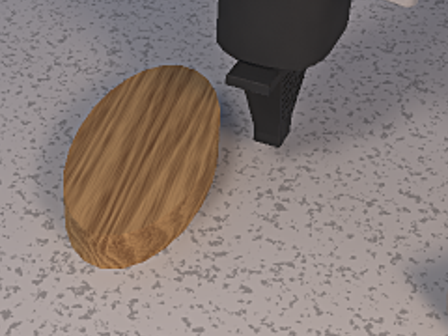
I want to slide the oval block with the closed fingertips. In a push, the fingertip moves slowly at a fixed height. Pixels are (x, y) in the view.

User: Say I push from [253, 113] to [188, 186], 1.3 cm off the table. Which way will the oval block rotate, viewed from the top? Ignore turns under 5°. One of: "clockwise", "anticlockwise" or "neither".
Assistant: clockwise
